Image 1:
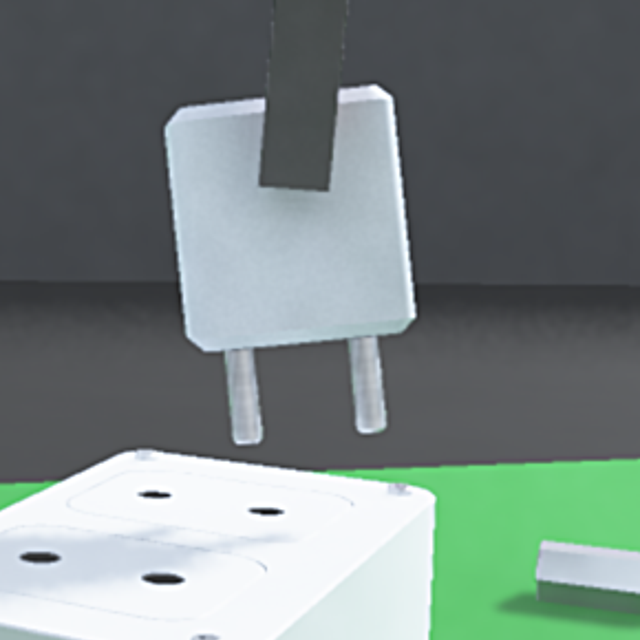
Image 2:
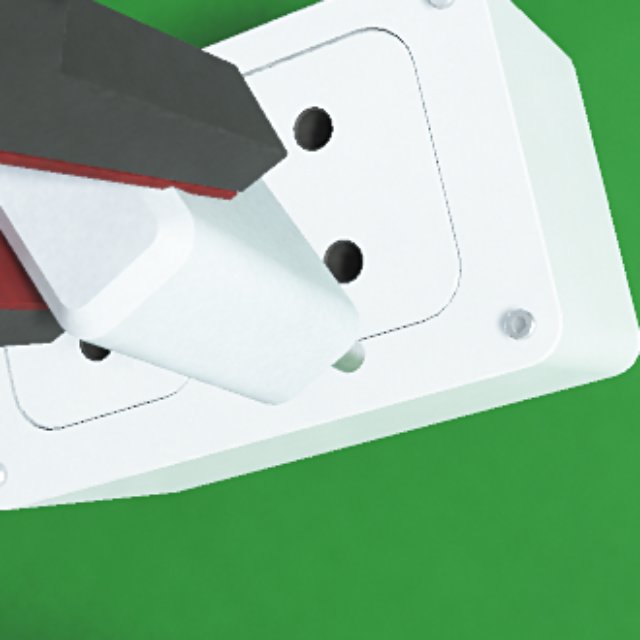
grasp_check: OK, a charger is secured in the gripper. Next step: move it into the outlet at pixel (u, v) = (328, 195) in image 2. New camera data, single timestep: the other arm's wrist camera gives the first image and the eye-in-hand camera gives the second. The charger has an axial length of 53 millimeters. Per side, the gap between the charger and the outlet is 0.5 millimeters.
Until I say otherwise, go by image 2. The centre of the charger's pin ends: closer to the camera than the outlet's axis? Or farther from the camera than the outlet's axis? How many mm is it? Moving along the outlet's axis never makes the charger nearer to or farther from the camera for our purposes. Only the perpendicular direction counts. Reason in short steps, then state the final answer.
Image 2: tip at (310, 300), outlet at (328, 195)
Image 1: tip at (309, 436), outlet at (209, 502)
Let g be the gap along the axis, d the offset away from image 2's camera, and s the offset downward in image 2
s ≈ 13.9 mm
In image 2 it looks -2.1 mm out along the axis: 0.47 g + 0.88 d - 0.07 s = -2.1
In image 1 it looks 11.0 mm out along the axis: 0.97 g - 0.16 d - 0.2 s = 11.0
Solving: g = 12.9 mm, d = -8.2 mm
So: Closer, 8.2 mm
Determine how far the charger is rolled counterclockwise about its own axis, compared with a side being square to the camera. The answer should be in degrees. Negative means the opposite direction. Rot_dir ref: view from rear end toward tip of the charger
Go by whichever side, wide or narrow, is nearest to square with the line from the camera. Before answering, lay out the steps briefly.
Across its tip, its midline runs from (298, 311) to (323, 289)
Square to the camera, that would run from (303, 315) to (318, 286)
So it's rolled about 23° clockwise
So: -23
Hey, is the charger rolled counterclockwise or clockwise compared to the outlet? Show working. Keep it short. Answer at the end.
Across its tip, its midline runs from (298, 311) to (323, 289)
Matched to the outlet, that would run from (296, 305) to (325, 296)
So it's rolled about 26° counterclockwise
So: Counterclockwise
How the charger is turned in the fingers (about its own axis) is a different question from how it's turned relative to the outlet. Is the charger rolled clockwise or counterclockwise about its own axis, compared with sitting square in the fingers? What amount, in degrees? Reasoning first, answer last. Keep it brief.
Across its tip, its midline runs from (298, 311) to (323, 289)
Square in the fingers, that would run from (297, 309) to (324, 292)
So it's rolled about 9° counterclockwise
So: Counterclockwise, 9°
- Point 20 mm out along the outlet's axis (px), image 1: (212, 381)
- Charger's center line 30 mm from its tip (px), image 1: (289, 245)
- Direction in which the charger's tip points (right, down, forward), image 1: [0.11, 0.99, 0.00]
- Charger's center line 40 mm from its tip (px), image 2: (123, 199)
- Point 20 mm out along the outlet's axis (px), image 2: (253, 168)
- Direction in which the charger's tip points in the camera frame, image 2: [0.32, 0.17, 0.93]
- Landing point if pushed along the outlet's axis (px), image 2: (355, 308)
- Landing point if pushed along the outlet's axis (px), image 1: (307, 516)
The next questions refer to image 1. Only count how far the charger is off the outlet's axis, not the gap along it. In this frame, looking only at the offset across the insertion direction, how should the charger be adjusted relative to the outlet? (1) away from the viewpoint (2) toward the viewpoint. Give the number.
1
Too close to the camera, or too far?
Too close.
